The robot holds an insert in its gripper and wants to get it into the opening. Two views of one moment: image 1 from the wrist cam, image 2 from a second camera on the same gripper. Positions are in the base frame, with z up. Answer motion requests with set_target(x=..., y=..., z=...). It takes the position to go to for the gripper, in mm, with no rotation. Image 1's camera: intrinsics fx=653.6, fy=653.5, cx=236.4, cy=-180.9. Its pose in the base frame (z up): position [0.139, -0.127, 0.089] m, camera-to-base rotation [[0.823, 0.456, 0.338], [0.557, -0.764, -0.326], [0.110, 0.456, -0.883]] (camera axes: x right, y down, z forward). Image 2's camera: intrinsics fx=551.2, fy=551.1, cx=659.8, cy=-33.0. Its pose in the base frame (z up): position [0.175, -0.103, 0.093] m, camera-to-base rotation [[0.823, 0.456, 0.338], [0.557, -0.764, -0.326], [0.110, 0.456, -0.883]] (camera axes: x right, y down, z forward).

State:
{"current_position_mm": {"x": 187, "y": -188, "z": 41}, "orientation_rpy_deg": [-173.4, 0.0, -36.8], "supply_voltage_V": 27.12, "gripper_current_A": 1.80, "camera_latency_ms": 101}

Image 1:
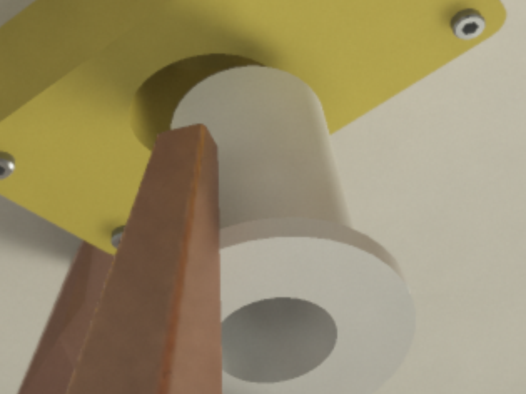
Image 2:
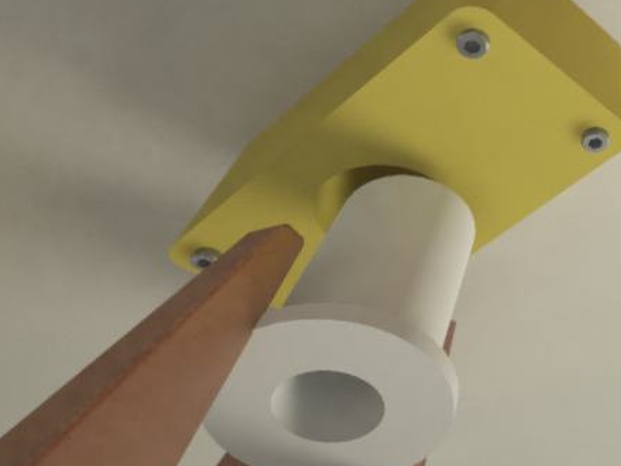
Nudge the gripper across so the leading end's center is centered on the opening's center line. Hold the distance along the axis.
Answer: set_target(x=184, y=-192, z=41)
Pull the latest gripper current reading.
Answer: 1.80 A
